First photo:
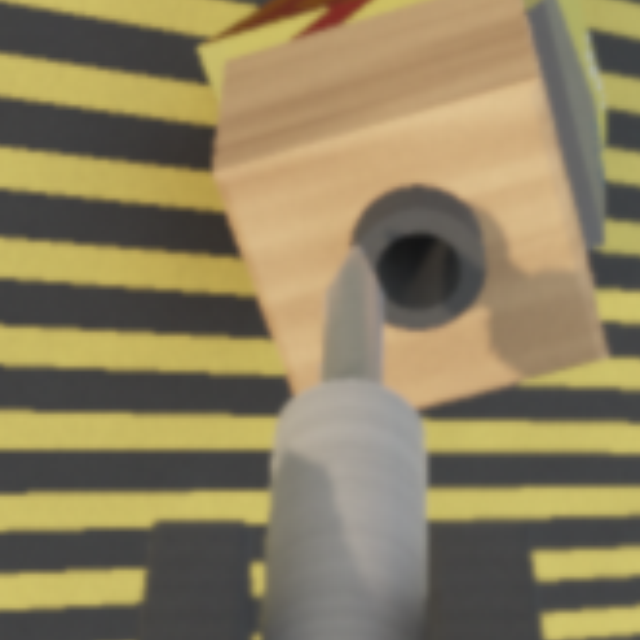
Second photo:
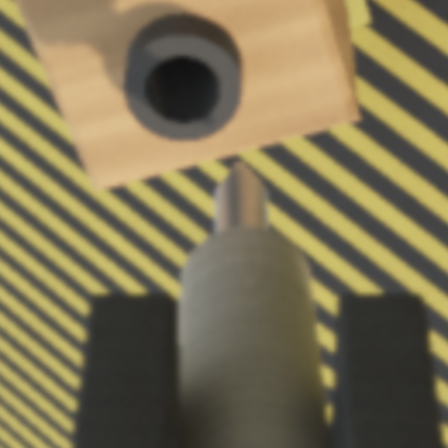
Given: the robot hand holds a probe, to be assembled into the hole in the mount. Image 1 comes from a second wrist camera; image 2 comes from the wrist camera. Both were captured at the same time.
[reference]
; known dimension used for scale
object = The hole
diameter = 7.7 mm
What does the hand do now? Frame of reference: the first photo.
Swing the probe's tail end 6° toward the viewer, pivoting on its leading end. Shift the probe 5 mm to the right and 6 mm away from the viewer. Then guide it straight in.

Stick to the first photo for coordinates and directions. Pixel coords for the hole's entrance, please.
[418, 271]

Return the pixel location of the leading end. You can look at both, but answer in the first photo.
[355, 248]

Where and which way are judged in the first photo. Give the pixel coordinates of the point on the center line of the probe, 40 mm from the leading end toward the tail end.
[345, 572]

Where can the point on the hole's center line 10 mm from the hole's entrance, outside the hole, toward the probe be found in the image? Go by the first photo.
[422, 328]

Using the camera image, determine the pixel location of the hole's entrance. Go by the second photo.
[182, 89]

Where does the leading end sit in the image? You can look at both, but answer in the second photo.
[239, 164]

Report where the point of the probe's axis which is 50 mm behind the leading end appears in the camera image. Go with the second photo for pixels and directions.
[254, 438]

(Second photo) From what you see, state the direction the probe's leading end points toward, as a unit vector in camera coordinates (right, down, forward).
[-0.03, -0.51, 0.86]

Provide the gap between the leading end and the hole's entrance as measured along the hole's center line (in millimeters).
6 mm

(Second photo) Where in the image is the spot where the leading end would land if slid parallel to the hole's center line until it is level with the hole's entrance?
[239, 135]

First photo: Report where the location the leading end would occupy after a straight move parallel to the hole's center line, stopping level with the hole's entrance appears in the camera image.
[355, 217]
